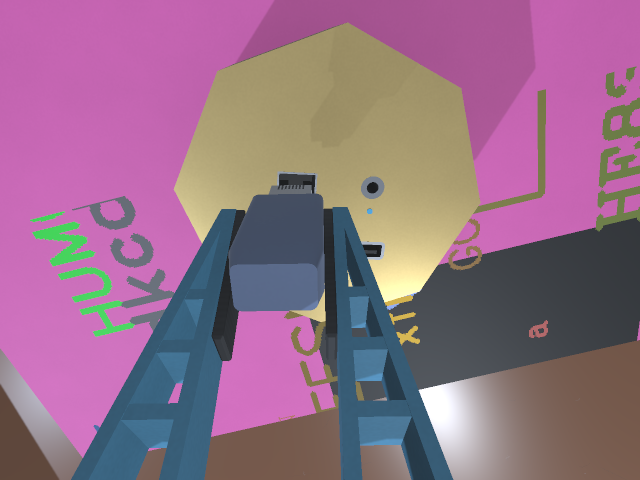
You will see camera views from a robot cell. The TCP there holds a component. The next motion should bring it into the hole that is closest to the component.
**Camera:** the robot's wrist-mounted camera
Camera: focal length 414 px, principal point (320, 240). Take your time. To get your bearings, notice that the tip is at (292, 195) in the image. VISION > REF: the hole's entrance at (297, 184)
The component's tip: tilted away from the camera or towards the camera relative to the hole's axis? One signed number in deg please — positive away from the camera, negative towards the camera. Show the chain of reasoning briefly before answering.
Tip at (292, 195)
50 mm back along its center line: (275, 283)
If it were straight, that would be at (294, 286)
The difference has a component of 3.0 px towards the camera
At about 4.62 px/mm, that's 3.0 / 4.62 = 0.6 mm
Its tail end leans asin(0.6 / 50) = 1° that way, so its tip points away from the camera
Answer: 1
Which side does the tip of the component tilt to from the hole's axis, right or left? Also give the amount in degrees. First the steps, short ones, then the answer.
Tip at (292, 195)
50 mm back along its center line: (275, 283)
If it were straight, that would be at (294, 286)
The difference has a component of 18.6 px left
At about 5.42 px/mm, that's 18.6 / 5.42 = 3.4 mm
Its tail end leans asin(3.4 / 50) = 4° that way, so its tip points right
Answer: right, 4°
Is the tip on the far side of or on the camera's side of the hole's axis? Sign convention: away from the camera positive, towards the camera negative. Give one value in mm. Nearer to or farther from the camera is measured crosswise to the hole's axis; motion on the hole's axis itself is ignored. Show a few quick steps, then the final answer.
Tip at (292, 195), hole at (297, 184)
Gap along the axis ≈ 16.5 mm
Pushed straight in, it lands at (291, 178)
Its miss has a component of 5.7 px towards the camera
Scale that way ≈ 2.91 px/mm
Offset = 5.7 / 2.91 = 2.0 mm
Answer: -2.0
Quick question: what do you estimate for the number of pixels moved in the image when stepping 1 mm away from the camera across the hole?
2.9
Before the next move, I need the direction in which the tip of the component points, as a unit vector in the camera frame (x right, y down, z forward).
[0.00, -0.42, 0.91]
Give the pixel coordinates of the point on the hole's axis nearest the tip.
(297, 201)
